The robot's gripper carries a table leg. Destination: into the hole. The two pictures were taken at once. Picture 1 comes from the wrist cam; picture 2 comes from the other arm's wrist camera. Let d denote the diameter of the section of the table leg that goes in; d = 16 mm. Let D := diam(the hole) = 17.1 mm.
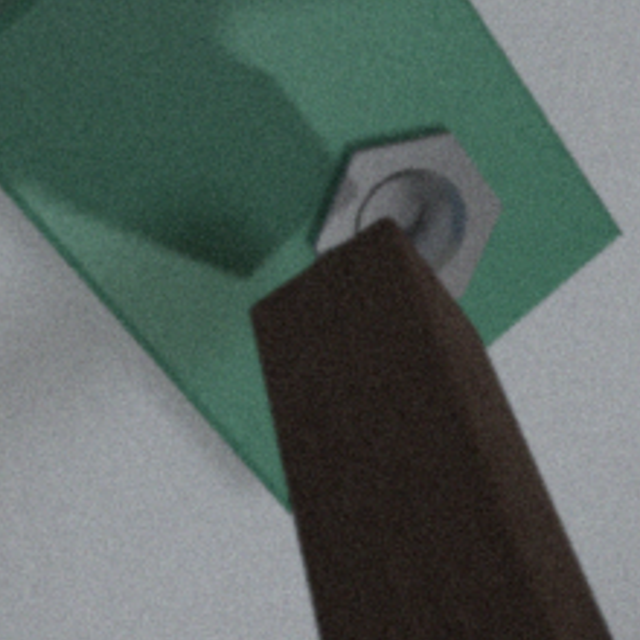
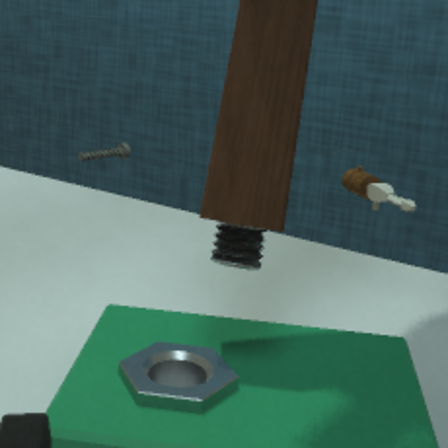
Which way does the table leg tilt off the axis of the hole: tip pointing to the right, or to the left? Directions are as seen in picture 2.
Left
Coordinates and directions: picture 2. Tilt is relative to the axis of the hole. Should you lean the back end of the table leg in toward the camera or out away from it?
toward
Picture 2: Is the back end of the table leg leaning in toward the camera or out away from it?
away
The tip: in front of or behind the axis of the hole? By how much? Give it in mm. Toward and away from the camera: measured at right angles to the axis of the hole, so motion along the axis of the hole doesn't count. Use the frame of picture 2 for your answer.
Behind, 15.7 mm
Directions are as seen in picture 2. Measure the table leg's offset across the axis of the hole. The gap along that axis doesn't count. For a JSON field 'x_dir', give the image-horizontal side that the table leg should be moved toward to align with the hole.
left
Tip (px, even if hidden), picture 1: (352, 287)
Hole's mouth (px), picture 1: (410, 227)
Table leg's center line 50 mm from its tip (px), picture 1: (410, 465)
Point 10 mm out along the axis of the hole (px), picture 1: (436, 244)
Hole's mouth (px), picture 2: (178, 368)
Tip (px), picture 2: (235, 264)
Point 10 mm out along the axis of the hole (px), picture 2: (179, 336)
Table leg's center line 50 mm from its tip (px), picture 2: (263, 99)
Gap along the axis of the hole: 27.1 mm
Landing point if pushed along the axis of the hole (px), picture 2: (229, 346)
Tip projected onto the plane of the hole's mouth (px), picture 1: (291, 235)
